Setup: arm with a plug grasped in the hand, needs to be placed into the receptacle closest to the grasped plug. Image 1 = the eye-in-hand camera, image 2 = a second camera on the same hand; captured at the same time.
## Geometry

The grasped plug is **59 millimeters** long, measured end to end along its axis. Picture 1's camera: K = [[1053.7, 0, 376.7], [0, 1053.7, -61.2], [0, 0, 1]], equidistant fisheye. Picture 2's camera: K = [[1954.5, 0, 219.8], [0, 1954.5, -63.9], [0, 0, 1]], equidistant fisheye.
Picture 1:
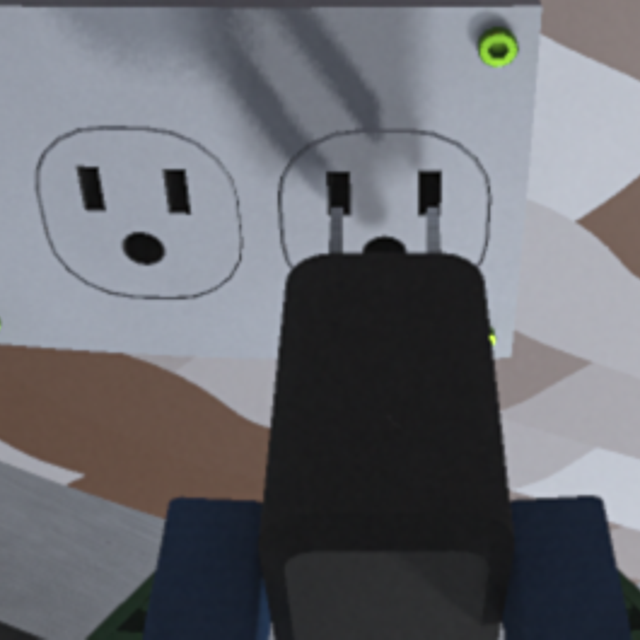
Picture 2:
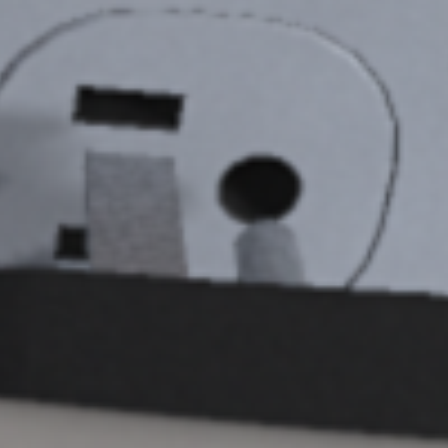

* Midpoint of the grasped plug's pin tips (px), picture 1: [384, 252]
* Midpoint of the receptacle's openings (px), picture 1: [384, 222]
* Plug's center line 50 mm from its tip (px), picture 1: [386, 561]
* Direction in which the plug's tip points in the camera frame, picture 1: [0.00, -0.41, 0.91]
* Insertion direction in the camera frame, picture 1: [0.00, -0.40, 0.92]
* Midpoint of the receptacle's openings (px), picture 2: [184, 184]
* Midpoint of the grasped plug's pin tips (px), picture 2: [186, 237]
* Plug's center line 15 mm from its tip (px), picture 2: [203, 364]
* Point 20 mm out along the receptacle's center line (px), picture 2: [204, 345]
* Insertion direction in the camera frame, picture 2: [-0.08, -0.44, 0.89]
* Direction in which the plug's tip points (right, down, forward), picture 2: [-0.09, -0.44, 0.89]
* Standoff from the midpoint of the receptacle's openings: 7 mm
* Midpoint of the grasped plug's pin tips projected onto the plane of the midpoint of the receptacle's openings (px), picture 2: [180, 183]
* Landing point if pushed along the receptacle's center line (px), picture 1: [384, 220]
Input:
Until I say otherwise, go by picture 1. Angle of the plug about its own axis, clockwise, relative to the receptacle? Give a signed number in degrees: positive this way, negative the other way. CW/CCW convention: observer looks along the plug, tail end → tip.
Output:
0.0
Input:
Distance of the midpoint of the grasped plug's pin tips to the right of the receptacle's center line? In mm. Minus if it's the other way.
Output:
0
